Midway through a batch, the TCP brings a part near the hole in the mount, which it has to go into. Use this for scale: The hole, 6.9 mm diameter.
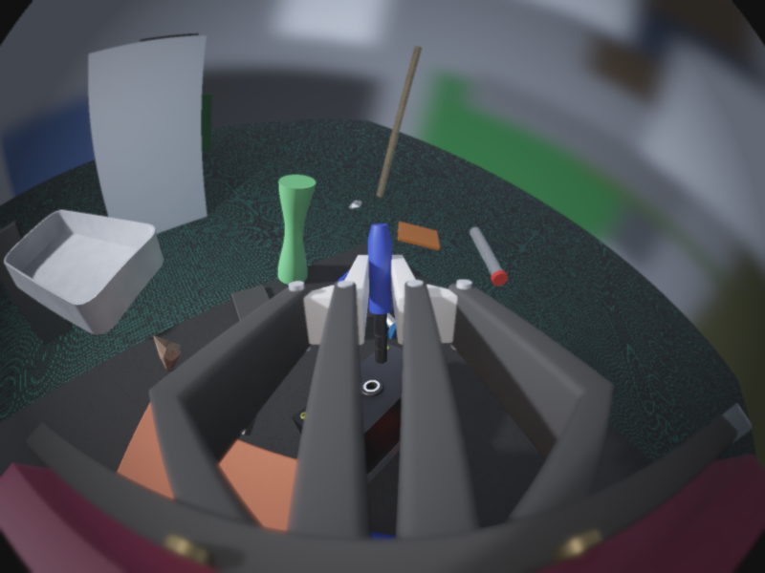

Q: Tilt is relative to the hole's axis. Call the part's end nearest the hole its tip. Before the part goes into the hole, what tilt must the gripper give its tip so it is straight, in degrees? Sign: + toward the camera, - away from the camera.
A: -4°

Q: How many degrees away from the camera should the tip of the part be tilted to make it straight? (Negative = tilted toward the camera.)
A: 4°

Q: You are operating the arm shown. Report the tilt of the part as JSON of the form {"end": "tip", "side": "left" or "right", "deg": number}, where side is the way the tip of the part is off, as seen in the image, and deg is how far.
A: {"end": "tip", "side": "left", "deg": 8}

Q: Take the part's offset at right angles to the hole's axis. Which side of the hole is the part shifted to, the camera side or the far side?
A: The camera side, 2.5 mm.

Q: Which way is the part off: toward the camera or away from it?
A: Toward the camera, 2.5 mm.

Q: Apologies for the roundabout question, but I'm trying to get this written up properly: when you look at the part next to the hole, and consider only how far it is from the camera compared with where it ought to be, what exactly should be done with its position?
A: Move it farther from the camera

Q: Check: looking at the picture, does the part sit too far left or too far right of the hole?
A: Too far right

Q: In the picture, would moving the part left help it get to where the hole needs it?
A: Yes
